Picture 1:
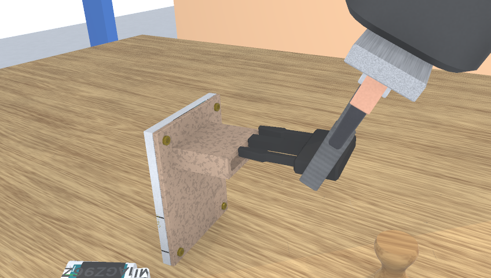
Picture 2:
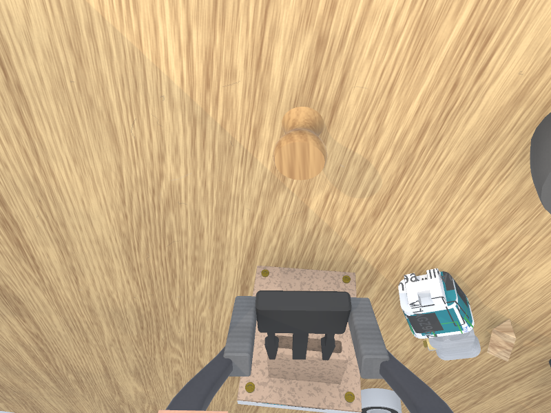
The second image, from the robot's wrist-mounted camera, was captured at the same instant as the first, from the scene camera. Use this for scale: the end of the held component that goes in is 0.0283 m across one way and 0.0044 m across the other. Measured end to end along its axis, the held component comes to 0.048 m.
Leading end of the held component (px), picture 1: (250, 140)
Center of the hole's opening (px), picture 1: (245, 153)
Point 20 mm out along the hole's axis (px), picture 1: (283, 160)
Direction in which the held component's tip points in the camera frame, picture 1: [-0.90, -0.15, 0.42]
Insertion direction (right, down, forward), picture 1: [-0.90, -0.15, 0.42]
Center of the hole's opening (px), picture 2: (307, 344)
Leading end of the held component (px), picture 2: (298, 354)
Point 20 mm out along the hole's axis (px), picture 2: (310, 323)
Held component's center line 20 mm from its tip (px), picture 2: (300, 334)
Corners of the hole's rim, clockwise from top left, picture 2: (274, 335), (341, 340), (341, 353), (273, 347)
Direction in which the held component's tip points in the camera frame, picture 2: [0.01, 0.67, 0.74]
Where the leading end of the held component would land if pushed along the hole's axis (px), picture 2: (298, 355)
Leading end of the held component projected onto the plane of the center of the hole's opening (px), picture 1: (248, 139)
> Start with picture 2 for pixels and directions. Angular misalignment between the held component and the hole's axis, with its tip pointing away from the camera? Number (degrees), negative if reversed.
0
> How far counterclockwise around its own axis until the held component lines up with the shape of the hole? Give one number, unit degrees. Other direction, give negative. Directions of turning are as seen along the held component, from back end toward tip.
-4
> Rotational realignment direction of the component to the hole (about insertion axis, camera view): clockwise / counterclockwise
clockwise
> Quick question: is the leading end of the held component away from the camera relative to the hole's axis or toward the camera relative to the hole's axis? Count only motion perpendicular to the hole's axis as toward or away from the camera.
Toward
